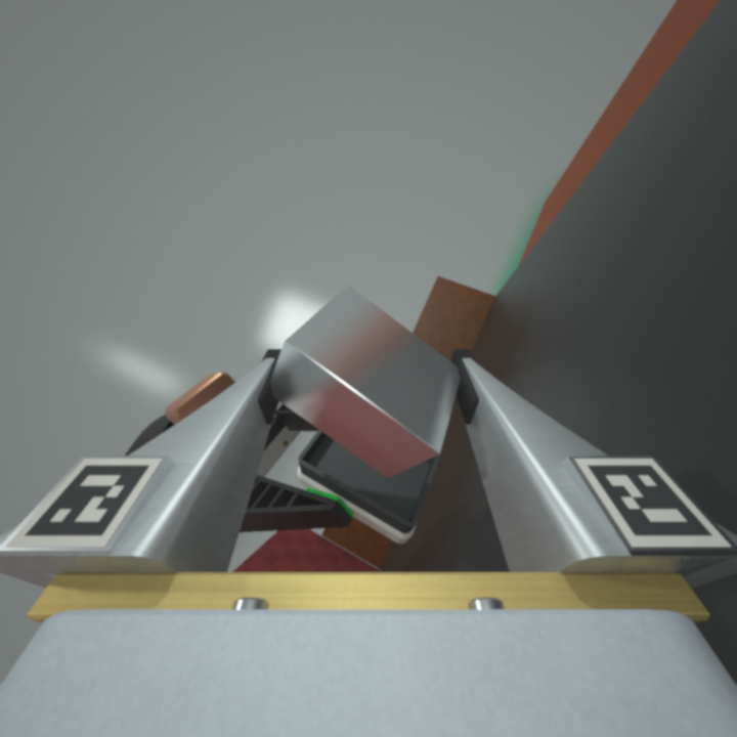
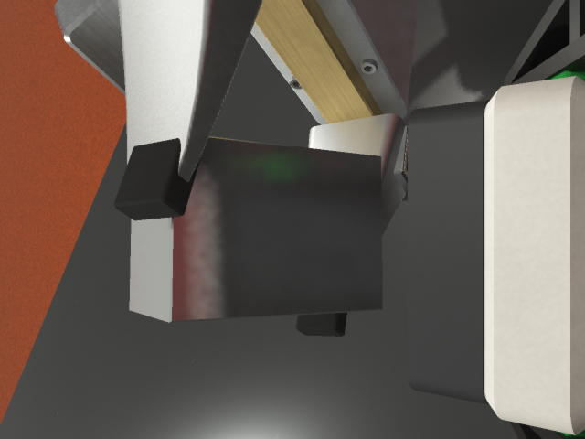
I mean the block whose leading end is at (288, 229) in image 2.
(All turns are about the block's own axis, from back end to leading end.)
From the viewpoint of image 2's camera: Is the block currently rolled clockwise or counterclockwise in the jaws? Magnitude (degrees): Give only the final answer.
27 degrees counterclockwise
